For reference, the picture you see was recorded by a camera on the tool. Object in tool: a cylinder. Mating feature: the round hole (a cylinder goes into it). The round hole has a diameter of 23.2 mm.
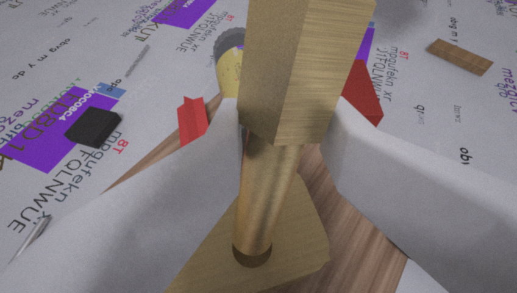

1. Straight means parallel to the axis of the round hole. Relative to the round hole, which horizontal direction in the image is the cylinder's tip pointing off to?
Left

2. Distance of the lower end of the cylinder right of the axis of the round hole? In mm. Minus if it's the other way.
0.2

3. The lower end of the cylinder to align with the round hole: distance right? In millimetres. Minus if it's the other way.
-0.2

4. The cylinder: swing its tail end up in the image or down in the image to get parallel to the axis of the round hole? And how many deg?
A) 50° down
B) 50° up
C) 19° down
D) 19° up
C

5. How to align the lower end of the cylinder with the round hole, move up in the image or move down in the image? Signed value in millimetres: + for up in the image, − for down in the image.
-1.7

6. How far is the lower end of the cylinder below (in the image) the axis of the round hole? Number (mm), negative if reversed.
-1.7

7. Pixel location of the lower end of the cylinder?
x=251, y=235

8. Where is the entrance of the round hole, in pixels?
x=252, y=245

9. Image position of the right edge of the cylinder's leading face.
x=271, y=237

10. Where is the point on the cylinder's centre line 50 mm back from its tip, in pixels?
x=269, y=165

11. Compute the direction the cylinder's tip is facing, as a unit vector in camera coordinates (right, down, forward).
[-0.16, 0.78, 0.60]

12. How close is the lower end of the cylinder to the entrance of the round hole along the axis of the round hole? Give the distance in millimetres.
Hard to tell when looking along the axis: roughly 8 to 24 mm. A side view would settle it.

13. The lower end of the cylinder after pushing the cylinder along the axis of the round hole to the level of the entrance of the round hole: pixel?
x=252, y=242

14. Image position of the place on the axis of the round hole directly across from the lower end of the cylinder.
x=251, y=239
